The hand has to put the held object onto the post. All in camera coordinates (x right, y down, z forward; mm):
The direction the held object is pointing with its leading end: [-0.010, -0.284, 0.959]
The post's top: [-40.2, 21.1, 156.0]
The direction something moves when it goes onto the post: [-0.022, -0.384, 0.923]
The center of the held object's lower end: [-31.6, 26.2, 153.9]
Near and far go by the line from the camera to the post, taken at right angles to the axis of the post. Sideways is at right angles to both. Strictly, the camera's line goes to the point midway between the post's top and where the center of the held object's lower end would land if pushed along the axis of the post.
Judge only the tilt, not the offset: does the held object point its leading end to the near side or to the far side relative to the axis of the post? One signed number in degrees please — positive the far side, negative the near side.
+5
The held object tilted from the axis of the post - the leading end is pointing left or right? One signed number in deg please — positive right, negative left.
+3
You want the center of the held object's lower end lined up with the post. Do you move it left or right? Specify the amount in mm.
9.3 mm left
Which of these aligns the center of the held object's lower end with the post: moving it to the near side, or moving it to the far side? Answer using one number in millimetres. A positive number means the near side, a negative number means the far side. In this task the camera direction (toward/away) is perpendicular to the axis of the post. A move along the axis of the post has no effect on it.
+0.4
